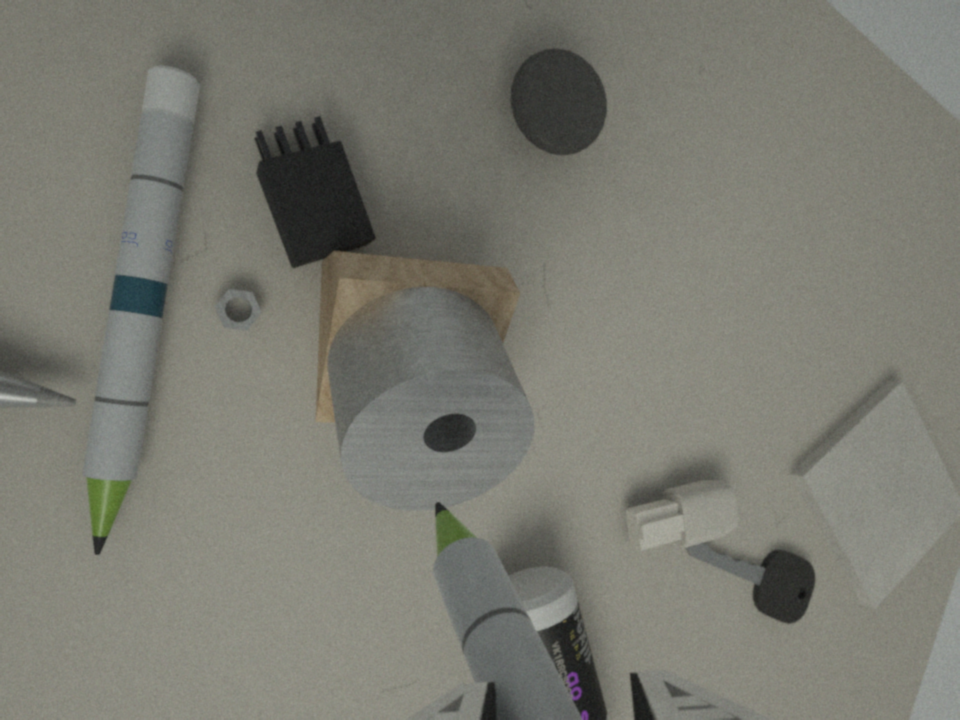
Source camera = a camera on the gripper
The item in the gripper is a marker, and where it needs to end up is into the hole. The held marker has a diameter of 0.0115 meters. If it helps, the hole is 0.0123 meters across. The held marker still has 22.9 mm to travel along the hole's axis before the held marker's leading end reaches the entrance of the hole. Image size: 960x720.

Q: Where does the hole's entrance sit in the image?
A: [450, 433]

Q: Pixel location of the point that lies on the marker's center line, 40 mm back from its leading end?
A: [507, 659]

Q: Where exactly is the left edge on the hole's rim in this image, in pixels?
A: [423, 441]

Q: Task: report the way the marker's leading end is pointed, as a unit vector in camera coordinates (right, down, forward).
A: [-0.33, -0.41, 0.85]

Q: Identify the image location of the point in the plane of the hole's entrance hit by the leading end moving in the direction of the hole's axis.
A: [416, 423]

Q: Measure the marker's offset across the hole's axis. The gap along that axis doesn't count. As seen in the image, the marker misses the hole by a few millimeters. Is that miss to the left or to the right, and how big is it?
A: To the left, 6.5 mm

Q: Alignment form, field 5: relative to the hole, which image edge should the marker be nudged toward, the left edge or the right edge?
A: Right edge

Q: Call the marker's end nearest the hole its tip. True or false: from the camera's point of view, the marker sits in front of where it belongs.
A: True

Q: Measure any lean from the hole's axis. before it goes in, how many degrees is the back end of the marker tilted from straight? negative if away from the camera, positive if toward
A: +14°

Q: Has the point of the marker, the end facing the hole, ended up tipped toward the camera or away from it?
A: Away from it

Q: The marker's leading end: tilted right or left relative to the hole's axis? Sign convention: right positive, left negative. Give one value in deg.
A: -6

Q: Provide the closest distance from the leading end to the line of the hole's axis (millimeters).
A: 9.0 mm
